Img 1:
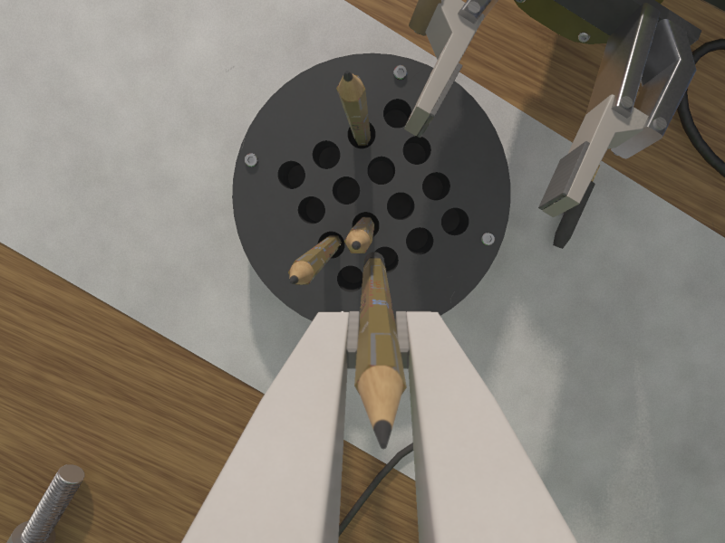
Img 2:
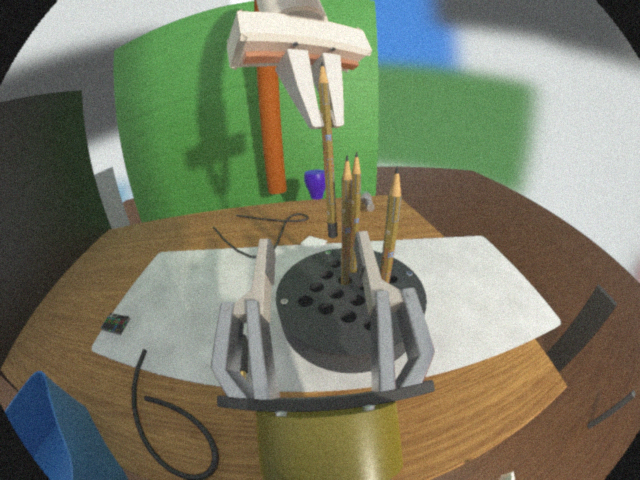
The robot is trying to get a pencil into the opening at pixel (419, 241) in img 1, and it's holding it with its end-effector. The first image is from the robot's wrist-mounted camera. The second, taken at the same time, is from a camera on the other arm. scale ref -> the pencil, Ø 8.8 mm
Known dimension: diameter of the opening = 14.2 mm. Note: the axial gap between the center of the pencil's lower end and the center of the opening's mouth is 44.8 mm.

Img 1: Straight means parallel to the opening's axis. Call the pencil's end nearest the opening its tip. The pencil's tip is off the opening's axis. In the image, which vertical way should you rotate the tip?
Down
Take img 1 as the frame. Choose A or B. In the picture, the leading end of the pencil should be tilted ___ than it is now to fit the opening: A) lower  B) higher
A
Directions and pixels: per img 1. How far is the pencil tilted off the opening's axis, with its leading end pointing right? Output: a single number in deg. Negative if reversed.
-1
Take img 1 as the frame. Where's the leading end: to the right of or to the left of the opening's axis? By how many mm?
23 mm left
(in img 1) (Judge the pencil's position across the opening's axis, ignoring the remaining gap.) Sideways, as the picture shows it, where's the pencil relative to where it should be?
Too far left
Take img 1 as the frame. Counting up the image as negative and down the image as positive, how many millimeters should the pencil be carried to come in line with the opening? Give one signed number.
-5 mm
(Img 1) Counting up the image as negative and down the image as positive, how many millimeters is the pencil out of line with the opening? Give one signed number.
+5 mm
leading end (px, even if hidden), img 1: [374, 261]
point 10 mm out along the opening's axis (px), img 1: [421, 242]
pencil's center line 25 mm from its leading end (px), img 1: [374, 272]
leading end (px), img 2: [333, 236]
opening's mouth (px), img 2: [316, 287]
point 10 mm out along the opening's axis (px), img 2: [316, 279]
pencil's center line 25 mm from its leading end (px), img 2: [331, 210]
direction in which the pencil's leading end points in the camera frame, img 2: [0.06, 0.86, 0.50]
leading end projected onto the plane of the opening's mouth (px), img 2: [333, 275]
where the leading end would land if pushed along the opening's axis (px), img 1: [374, 251]
